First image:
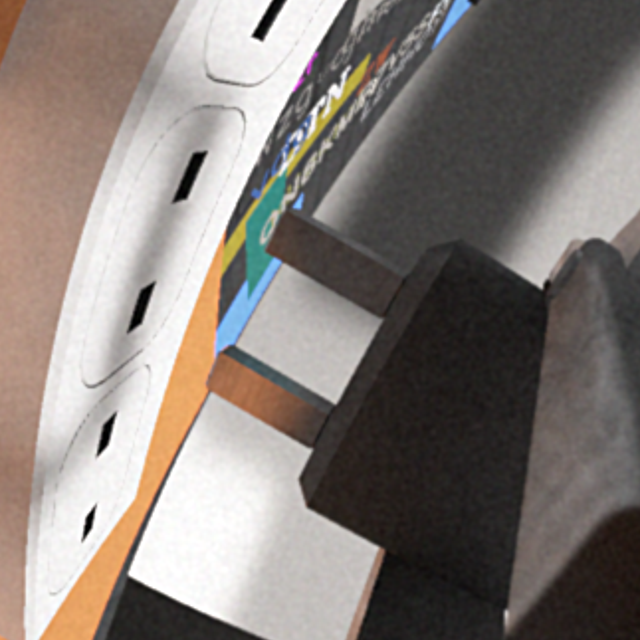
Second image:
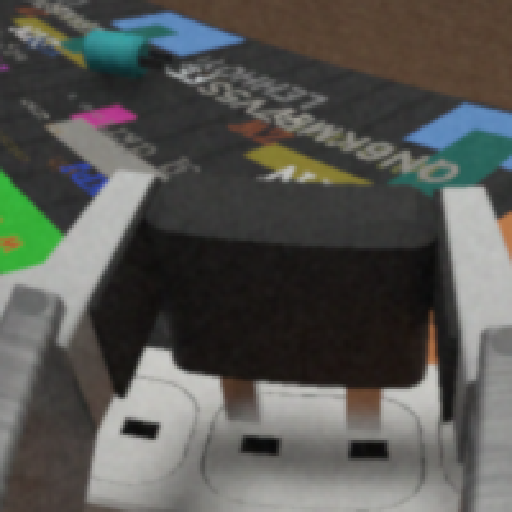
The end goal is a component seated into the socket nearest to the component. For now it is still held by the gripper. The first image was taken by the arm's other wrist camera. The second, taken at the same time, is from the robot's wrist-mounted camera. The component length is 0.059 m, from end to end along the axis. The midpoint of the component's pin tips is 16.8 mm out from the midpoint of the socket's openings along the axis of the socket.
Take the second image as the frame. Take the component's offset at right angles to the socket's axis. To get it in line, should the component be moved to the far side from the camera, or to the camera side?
To the far side from the camera, 6.0 mm.

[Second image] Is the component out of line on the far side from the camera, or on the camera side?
On the camera side, 6.0 mm.

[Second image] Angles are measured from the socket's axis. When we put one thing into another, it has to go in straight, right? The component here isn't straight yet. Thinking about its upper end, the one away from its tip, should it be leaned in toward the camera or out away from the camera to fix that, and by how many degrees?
Out away from the camera, 5 degrees.

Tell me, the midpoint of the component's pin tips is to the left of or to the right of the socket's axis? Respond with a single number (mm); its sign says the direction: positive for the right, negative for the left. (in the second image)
-1.4

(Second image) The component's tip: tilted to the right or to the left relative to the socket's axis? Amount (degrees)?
0°

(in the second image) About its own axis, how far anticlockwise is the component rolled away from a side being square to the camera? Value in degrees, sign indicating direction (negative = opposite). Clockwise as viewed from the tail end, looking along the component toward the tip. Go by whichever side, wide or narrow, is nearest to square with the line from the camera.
-8
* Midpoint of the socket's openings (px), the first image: (163, 243)
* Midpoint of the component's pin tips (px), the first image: (243, 298)
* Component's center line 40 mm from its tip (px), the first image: (490, 441)
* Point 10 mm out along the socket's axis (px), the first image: (217, 271)
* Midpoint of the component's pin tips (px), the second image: (304, 421)
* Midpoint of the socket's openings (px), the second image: (314, 448)
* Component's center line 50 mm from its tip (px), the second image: (292, 240)
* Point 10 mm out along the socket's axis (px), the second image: (311, 421)
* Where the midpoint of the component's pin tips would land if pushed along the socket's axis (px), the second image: (309, 468)
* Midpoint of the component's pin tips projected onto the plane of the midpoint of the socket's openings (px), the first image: (145, 248)
